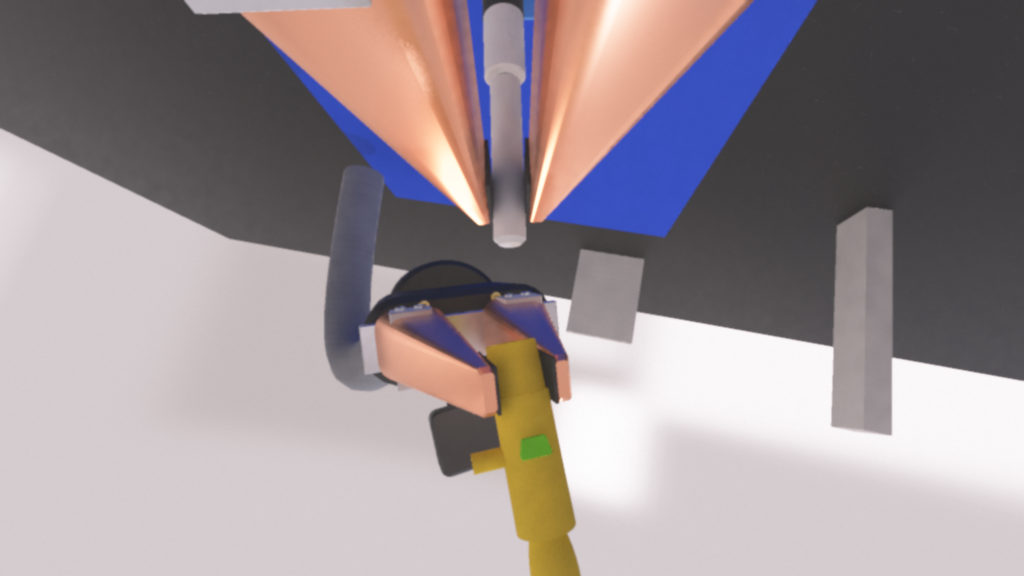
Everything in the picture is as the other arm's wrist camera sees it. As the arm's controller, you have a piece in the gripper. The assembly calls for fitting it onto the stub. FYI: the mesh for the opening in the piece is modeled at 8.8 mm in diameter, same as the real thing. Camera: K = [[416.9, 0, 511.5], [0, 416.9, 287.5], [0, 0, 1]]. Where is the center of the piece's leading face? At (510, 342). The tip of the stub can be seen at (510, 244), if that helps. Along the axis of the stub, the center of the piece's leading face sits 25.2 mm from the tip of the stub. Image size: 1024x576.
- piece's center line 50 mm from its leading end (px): (548, 537)
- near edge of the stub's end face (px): (510, 241)
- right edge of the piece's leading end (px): (535, 337)
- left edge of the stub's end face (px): (499, 245)

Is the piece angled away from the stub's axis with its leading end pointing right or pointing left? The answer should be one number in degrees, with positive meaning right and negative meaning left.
-9
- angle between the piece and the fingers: 104°
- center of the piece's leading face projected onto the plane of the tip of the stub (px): (507, 253)

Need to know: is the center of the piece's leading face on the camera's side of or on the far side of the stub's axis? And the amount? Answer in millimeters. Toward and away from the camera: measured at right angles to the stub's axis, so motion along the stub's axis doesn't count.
far side, 9 mm

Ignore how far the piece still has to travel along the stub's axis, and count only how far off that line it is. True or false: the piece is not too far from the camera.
False
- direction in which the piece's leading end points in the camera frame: [-0.19, -0.97, 0.17]

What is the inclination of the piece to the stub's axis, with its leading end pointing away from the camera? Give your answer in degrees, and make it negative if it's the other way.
1
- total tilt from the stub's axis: 9°
